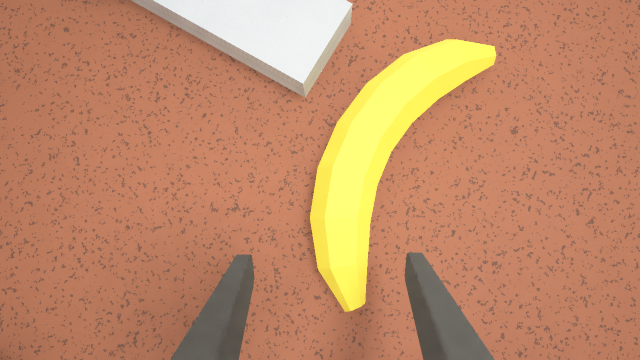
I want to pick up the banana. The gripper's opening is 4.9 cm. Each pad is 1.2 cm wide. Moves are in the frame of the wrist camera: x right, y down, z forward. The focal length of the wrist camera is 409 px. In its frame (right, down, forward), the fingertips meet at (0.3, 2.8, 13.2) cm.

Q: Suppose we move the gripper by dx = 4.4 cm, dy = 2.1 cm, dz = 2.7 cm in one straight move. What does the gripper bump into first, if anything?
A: Nothing

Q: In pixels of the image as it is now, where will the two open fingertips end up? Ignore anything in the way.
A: (378, 306) and (505, 305)

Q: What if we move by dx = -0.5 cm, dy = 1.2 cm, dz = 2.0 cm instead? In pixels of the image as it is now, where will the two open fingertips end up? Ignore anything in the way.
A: (247, 287) and (379, 286)
